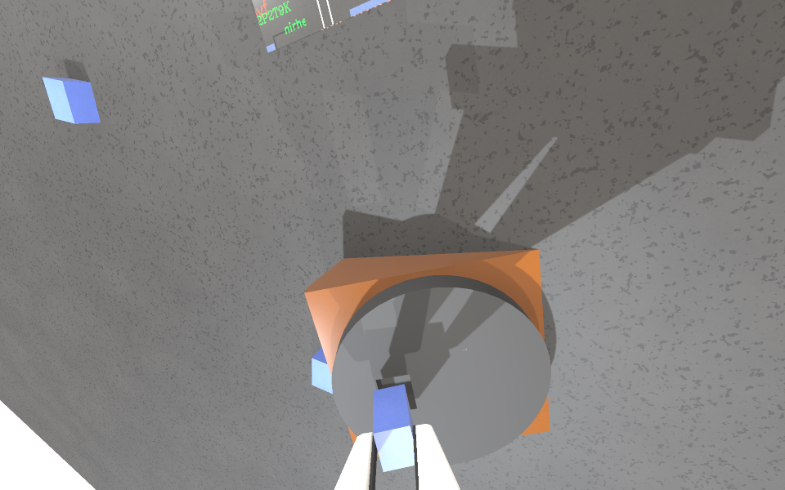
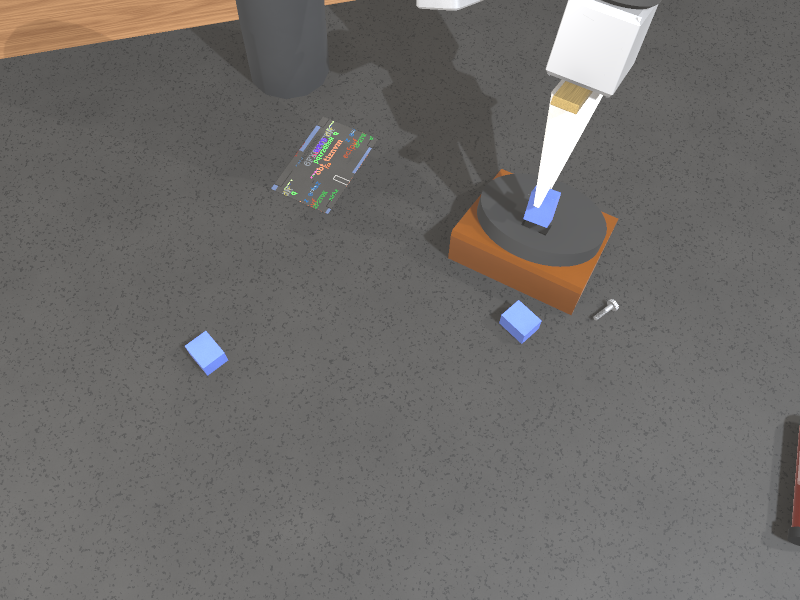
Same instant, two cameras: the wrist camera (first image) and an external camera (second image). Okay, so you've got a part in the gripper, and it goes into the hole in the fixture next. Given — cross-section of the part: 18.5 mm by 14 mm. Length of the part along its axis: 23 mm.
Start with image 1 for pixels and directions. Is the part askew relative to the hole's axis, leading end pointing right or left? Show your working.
Leading end at (393, 404)
20 mm back along its center line: (395, 442)
If it were straight, that would be at (392, 445)
The difference has a component of 3.2 px right
At about 2.61 px/mm, that's 3.2 / 2.61 = 1.2 mm
Its back end leans asin(1.2 / 20) = 3° that way, so its leading end points left
Answer: Left

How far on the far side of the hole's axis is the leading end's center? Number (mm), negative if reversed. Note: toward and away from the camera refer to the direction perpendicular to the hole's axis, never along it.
0.0

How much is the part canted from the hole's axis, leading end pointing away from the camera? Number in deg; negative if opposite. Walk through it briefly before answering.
If it were straight, the part would be seen about 45° from end-on
It's seen about 40° from end-on
Its back end leans 45 - 40 = 5° towards the camera, so its leading end points away from the camera
Answer: +5

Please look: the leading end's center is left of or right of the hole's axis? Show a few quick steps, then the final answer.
Leading end at (393, 404), hole at (396, 394)
Gap along the axis ≈ 6.1 mm
Pushed straight in, it lands at (393, 394)
Its miss has a component of 3.7 px left
Scale that way ≈ 2.18 px/mm
Offset = 3.7 / 2.18 = 1.7 mm
Answer: Left

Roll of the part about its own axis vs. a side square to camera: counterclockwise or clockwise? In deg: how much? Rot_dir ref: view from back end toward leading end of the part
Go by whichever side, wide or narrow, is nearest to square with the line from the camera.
8° counterclockwise
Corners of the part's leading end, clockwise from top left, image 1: (372, 390), (404, 383), (412, 418), (381, 424)
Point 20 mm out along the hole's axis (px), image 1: (397, 431)
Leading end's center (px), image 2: (537, 219)
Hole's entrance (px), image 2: (536, 225)
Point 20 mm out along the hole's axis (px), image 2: (544, 203)
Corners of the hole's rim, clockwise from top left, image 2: (527, 214), (552, 225), (545, 235), (520, 224)
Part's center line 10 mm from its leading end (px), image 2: (541, 207)
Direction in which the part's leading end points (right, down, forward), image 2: [-0.16, 0.78, 0.61]
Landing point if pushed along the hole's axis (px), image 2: (535, 225)

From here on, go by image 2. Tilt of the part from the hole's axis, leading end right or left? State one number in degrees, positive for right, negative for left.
+3
